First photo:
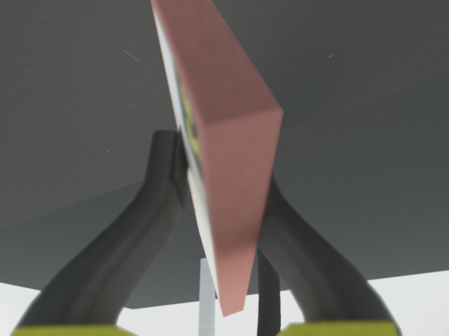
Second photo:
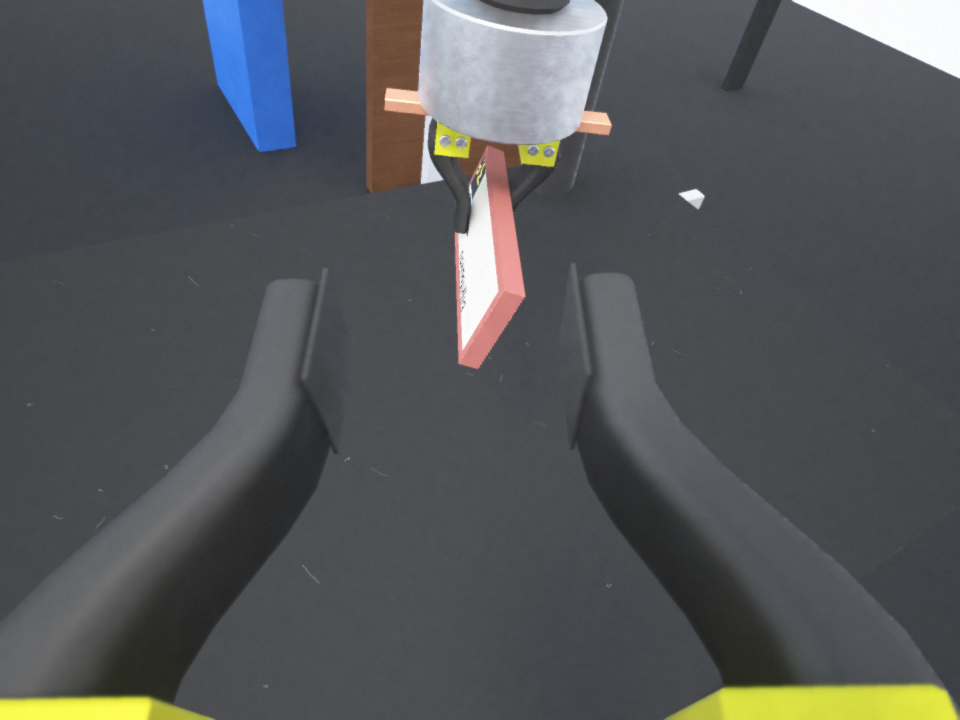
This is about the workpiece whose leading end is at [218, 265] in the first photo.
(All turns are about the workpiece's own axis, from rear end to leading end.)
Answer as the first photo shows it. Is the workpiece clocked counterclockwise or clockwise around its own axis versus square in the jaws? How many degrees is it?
Counterclockwise, 17°

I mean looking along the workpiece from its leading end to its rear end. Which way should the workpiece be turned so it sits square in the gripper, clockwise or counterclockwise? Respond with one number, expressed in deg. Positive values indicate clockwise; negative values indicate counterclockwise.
-17

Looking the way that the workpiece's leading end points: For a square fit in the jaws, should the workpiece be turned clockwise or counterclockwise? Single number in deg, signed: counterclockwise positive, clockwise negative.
-17

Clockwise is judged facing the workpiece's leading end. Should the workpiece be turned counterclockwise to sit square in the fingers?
Yes
